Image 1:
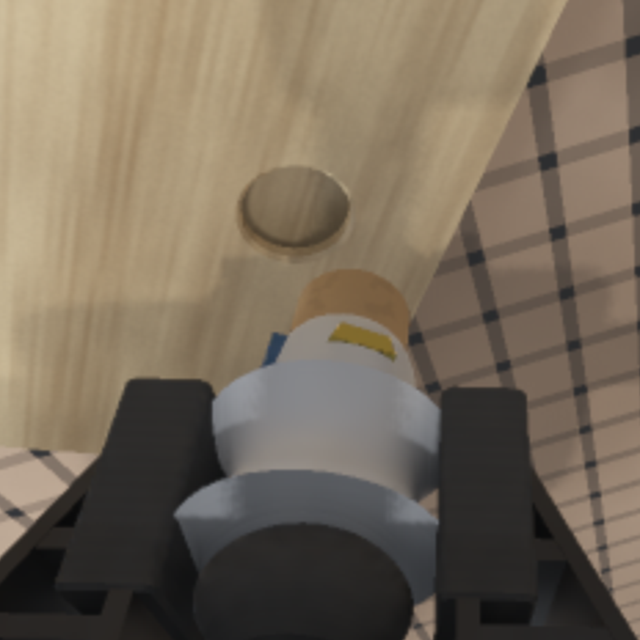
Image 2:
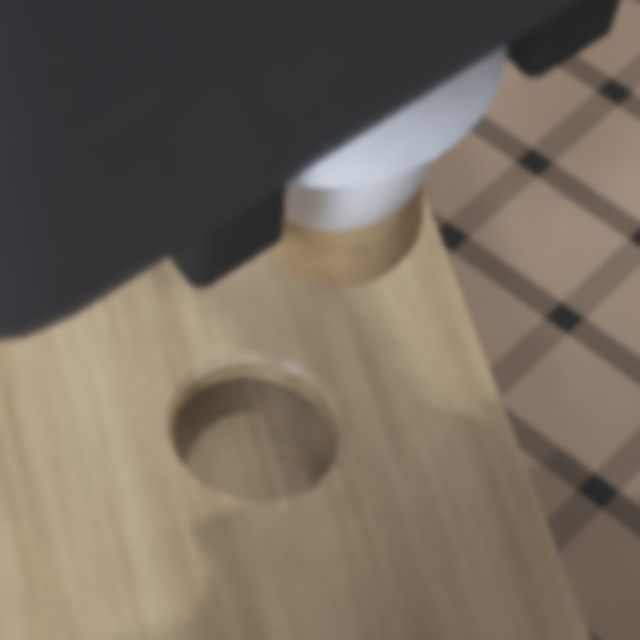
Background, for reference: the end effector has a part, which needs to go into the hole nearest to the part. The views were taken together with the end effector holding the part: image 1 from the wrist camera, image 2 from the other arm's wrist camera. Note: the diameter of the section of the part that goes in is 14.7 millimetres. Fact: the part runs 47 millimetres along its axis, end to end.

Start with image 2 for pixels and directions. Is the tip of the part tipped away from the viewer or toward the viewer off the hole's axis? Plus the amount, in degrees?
away, 8°

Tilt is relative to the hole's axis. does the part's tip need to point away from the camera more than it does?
no

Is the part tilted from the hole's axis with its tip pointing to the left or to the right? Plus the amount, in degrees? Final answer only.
right, 10°

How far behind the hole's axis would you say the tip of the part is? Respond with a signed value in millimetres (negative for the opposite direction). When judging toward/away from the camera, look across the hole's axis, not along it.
5.6

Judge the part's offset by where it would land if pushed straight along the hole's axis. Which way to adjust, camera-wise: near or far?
Near.
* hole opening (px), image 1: [296, 216]
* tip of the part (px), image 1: [354, 311]
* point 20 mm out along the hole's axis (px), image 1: [305, 301]
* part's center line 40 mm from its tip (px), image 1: [308, 588]
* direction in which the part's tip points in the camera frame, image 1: [0.01, -0.68, 0.73]
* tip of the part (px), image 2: [340, 223]
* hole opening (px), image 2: [256, 426]
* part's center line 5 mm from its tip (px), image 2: [339, 189]
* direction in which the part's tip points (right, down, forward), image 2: [0.15, 0.43, 0.89]
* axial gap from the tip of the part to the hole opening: 25.0 mm
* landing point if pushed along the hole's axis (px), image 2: [296, 389]
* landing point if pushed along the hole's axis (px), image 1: [335, 203]

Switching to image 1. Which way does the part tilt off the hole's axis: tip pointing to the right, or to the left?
right

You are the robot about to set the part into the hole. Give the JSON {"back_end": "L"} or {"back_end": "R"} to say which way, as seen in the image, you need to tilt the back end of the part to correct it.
{"back_end": "R"}
